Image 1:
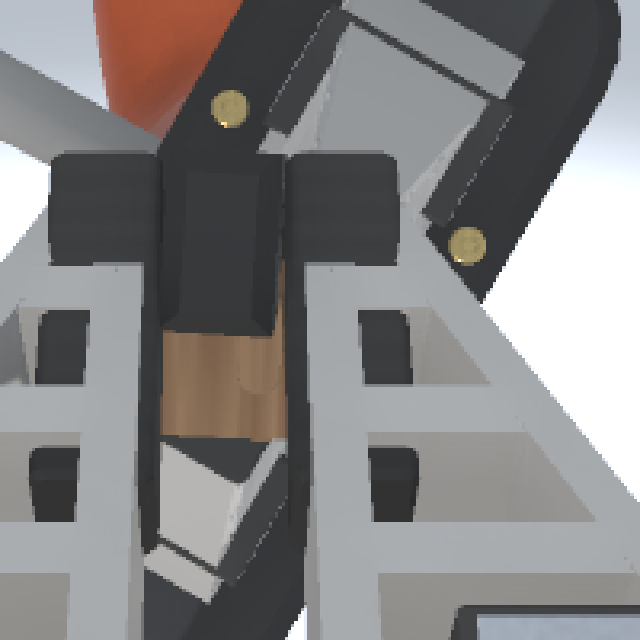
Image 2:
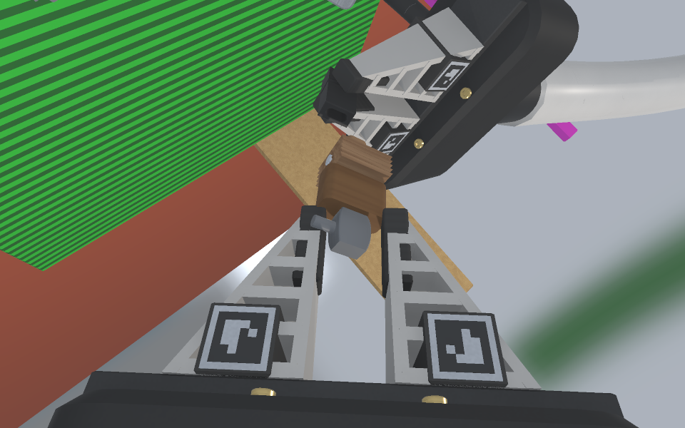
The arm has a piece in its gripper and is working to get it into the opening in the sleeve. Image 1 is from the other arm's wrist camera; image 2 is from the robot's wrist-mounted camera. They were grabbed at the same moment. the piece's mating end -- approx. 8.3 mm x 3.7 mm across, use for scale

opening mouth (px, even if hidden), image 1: (234, 229)
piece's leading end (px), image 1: (260, 345)
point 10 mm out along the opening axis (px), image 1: (239, 225)
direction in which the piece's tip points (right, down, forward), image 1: [-0.05, 0.05, -1.00]
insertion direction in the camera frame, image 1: [-0.05, 0.03, -1.00]
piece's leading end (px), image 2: (355, 141)
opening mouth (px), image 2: (336, 115)
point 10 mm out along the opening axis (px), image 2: (334, 132)
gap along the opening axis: 6.8 mm
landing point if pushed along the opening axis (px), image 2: (356, 129)
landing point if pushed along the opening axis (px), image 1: (257, 354)
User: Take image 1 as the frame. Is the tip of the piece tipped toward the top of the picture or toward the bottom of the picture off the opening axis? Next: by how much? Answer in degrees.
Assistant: 1° down
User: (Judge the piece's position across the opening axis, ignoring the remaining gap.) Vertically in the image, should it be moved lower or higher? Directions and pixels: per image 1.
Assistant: Higher
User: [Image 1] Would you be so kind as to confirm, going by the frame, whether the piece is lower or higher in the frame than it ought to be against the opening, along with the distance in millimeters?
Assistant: Lower, 9.8 mm
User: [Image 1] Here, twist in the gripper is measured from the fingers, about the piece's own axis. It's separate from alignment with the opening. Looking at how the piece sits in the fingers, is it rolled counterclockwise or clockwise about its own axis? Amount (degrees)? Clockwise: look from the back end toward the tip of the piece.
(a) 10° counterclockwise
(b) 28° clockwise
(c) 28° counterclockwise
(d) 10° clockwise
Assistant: b
